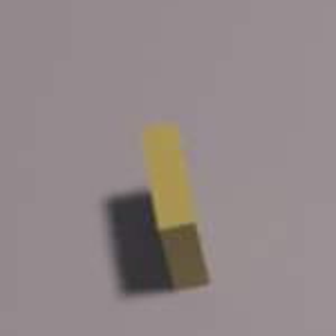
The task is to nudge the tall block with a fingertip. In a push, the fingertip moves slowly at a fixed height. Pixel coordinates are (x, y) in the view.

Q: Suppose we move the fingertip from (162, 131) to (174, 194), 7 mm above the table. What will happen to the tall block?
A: It slides along with almost no turn.
